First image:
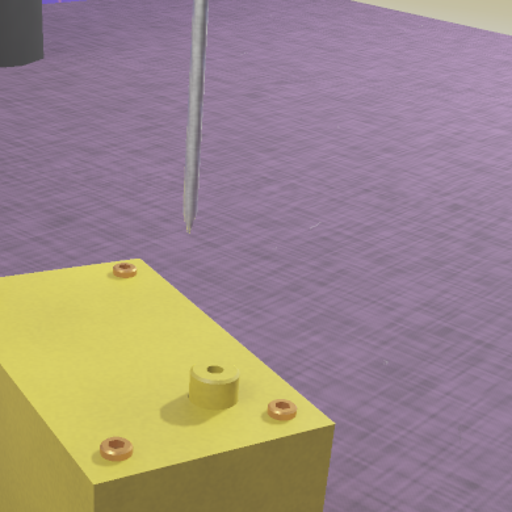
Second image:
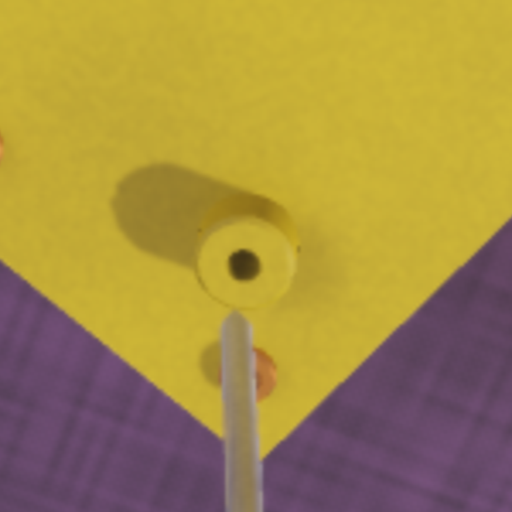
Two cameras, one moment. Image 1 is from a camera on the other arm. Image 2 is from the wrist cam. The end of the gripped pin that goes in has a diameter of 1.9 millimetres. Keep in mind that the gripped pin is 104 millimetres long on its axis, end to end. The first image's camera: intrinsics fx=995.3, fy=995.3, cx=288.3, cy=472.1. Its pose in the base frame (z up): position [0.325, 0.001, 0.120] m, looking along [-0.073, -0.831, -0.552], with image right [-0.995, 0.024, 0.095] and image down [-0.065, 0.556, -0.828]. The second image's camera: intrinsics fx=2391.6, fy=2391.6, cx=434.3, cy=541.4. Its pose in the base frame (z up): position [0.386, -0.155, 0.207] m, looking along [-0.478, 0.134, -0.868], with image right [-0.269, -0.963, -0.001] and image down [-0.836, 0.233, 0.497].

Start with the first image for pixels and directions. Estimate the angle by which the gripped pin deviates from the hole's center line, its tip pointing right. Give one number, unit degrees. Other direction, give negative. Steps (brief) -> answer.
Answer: Tip at (188, 233)
20 mm back along its center line: (197, 73)
If it were straight, that would be at (195, 75)
The difference has a component of 1.5 px right
At about 8.23 px/mm, that's 1.5 / 8.23 = 0.2 mm
Its tail end leans asin(0.2 / 20) = 1° that way, so its tip points left
Answer: -1
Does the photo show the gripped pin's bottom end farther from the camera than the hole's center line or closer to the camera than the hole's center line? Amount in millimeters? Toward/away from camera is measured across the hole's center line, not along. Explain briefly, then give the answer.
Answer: The first image: tip at (188, 233), hole at (215, 369)
The second image: tip at (235, 310), hole at (243, 265)
Let g be the gap along the axis, d the offset away from the first image's camera, and s the offset to the right in the first image
s ≈ -4.5 mm
In the first image it looks 17.7 mm out along the axis: 0.88 g + 0.47 d + 0.01 s = 17.7
In the second image it looks 0.0 mm across the axis (right is positive): 0.88 d + 0.48 s = 0.0
Solving: g = 18.9 mm, d = 2.5 mm
Answer: 2.5 mm farther
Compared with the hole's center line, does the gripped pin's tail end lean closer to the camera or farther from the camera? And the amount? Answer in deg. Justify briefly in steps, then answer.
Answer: If it were straight, the gripped pin would be seen about 69° from end-on
It's seen about 75° from end-on
Its tail end leans 75 - 69 = 6° farther from the camera, so its tip points closer to the camera
Answer: 6° farther
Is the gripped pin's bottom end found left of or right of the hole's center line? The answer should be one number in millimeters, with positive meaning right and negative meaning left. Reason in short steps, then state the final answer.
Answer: Tip at (188, 233), hole at (215, 369)
Gap along the axis ≈ 18.8 mm
Pushed straight in, it lands at (183, 359)
Its miss has a component of 32.0 px left
Scale that way ≈ 7.06 px/mm
Offset = 32.0 / 7.06 = 4.5 mm
Answer: -4.5
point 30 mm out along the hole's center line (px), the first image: (228, 156)
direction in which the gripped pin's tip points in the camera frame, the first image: [-0.10, 0.88, 0.47]
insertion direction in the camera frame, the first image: [-0.09, 0.83, 0.55]
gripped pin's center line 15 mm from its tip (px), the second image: (240, 416)
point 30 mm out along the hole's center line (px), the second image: (207, 469)
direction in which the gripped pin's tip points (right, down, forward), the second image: [-0.09, -0.48, 0.87]
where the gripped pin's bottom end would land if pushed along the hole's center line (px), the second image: (255, 197)
